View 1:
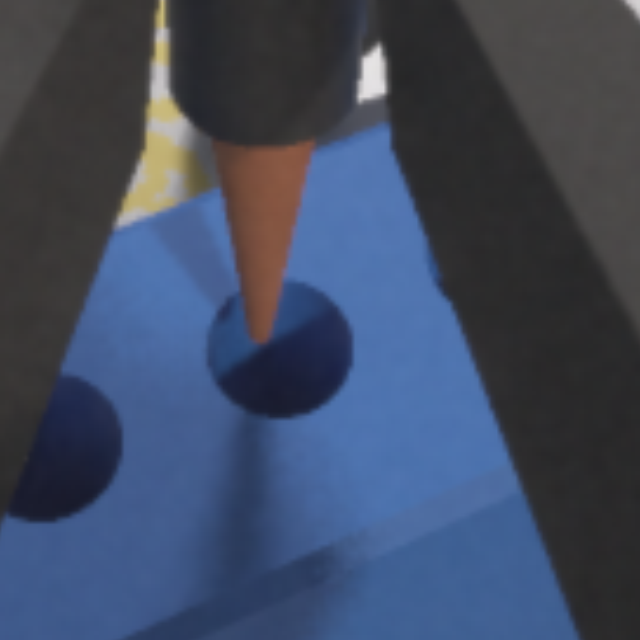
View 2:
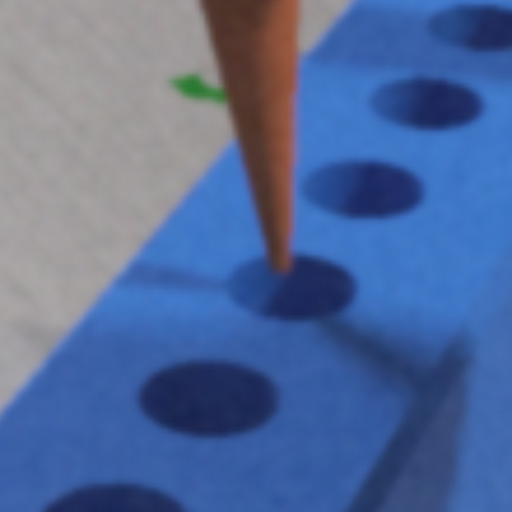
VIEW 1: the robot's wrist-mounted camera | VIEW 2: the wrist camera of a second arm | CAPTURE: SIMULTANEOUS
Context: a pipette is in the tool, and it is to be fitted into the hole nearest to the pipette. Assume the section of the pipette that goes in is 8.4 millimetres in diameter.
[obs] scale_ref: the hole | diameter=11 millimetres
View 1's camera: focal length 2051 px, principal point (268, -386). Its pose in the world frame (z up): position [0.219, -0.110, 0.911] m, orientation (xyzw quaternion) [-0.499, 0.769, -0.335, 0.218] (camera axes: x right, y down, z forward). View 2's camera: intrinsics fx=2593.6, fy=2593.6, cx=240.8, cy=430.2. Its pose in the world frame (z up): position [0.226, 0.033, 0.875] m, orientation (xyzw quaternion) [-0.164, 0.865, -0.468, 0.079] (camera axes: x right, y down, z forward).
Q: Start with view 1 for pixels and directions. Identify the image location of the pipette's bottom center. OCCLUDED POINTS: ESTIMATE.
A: (259, 333)
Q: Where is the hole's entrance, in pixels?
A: (279, 347)
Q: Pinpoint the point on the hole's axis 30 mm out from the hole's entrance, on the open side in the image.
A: (281, 119)
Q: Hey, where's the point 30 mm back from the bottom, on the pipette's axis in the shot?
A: (264, 29)
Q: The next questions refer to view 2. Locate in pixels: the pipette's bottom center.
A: (280, 269)
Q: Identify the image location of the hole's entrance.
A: (291, 286)
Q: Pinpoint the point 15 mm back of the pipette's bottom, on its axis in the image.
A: (260, 92)
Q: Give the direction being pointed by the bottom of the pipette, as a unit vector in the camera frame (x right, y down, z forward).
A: [0.11, 0.90, 0.42]
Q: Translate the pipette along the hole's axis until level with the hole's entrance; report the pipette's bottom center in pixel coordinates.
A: (280, 293)
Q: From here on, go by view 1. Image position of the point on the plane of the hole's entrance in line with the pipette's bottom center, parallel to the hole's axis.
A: (259, 348)
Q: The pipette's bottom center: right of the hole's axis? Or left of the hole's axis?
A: left
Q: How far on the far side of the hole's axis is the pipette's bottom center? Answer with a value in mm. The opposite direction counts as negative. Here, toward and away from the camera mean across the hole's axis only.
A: -0.1
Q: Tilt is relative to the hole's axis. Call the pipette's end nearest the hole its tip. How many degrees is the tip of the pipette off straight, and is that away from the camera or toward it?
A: 11°, toward the camera
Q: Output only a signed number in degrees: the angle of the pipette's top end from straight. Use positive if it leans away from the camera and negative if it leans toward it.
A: 11
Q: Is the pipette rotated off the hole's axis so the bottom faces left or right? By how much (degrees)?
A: left, 1 degree
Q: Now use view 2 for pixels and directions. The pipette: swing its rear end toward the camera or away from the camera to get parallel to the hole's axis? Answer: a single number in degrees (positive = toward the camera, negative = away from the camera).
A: 8
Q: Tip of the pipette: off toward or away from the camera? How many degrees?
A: Toward, 8°
